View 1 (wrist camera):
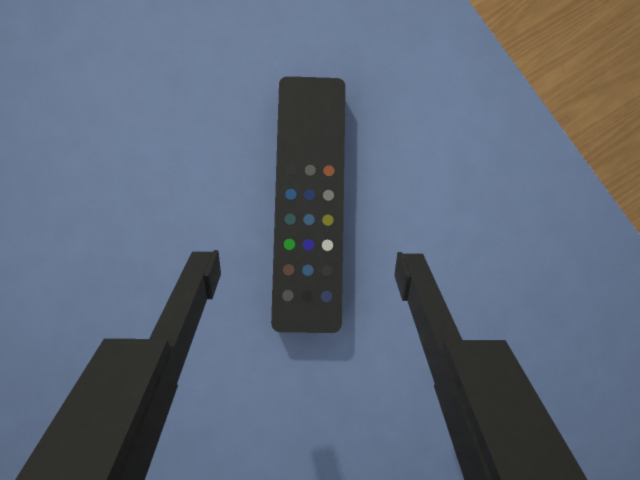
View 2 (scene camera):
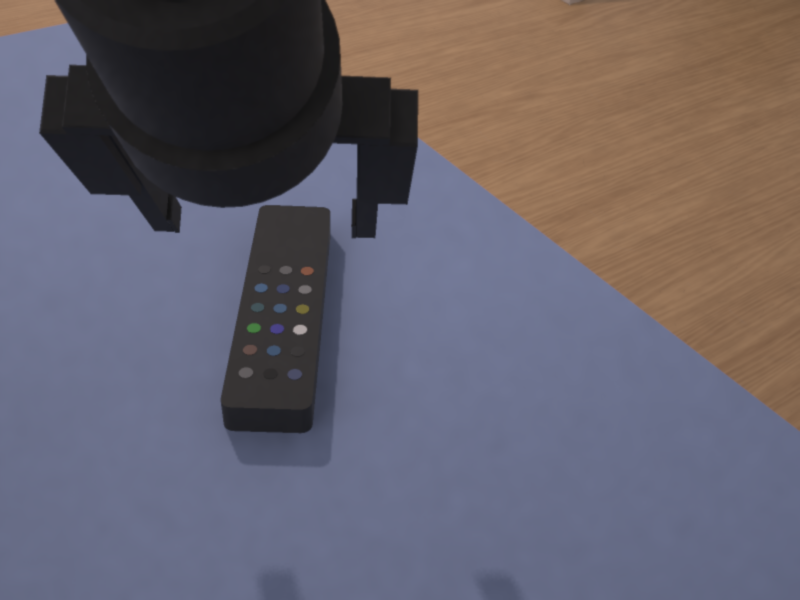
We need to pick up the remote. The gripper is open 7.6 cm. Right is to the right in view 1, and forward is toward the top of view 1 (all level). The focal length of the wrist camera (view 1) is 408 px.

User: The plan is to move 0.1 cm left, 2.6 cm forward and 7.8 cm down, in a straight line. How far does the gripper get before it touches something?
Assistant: All the way
